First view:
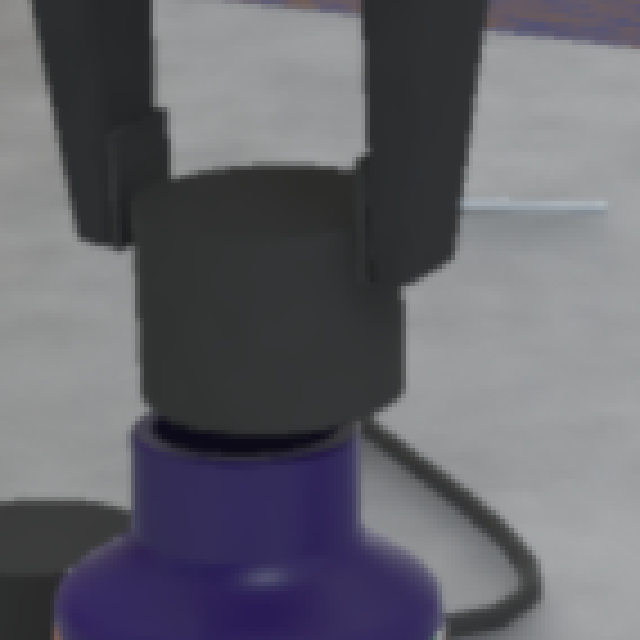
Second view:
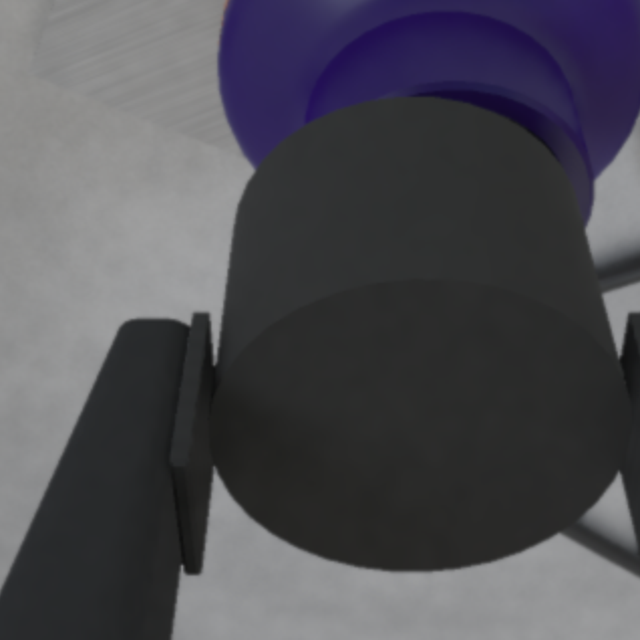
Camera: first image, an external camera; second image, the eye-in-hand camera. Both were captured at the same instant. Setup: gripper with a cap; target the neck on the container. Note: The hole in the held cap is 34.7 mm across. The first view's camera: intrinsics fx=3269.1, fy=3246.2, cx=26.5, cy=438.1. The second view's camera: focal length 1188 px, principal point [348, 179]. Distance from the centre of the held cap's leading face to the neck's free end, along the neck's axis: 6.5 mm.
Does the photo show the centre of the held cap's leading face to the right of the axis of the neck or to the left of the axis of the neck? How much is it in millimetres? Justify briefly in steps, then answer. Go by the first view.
Leading end at [273, 388], neck at [244, 426]
Gap along the axis ≈ 6.5 mm
Pushed straight on, it lands at [273, 431]
Its miss has a component of 28.9 px to the right
Scale that way ≈ 6.84 px/mm
Offset = 28.9 / 6.84 = 4.2 mm
Answer: right, 4.2 mm
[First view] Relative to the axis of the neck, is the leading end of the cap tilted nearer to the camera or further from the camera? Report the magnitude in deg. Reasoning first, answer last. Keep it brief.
If it were straight, the cap would be seen about 73° from end-on
It's seen about 71° from end-on
Its rear end leans 73 - 71 = 2° nearer to the camera, so its leading end points further from the camera
Answer: further, 2°
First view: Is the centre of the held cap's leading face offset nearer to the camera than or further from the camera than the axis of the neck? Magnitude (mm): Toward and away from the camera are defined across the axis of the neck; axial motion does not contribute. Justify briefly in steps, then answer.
The first view: leading end at [273, 388], neck at [244, 426]
The second view: leading end at [406, 243], neck at [447, 207]
Let g be the gap along the axis, d the offset away from the first view's camera, and s the offset to the right in the first view
s ≈ 4.2 mm
In the first view it looks 5.4 mm out along the axis: 0.95 g + 0.31 d = 5.4
In the second view it looks 3.5 mm out along the axis: 0.64 g + 0.71 d + 0.3 s = 3.5
Solving: g = 6.6 mm, d = -2.8 mm
Answer: nearer, 2.8 mm
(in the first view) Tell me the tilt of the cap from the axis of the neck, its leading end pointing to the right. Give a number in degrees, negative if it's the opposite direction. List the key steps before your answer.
Leading end at [273, 388]
20 mm back along its center line: [268, 258]
If it were straight, that would be at [270, 256]
The difference has a component of 2.7 px to the left
At about 6.99 px/mm, that's 2.7 / 6.99 = 0.4 mm
Its rear end leans asin(0.4 / 20) = 1° that way, so its leading end points to the right
Answer: 1
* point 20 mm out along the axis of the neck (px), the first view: [242, 295]
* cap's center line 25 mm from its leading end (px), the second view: [417, 410]
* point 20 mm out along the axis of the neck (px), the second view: [461, 331]
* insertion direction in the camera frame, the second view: [0.00, -0.61, 0.79]
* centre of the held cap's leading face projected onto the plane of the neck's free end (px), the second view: [404, 206]
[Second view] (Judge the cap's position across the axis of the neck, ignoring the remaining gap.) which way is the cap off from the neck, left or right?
left
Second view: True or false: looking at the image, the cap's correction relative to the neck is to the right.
True
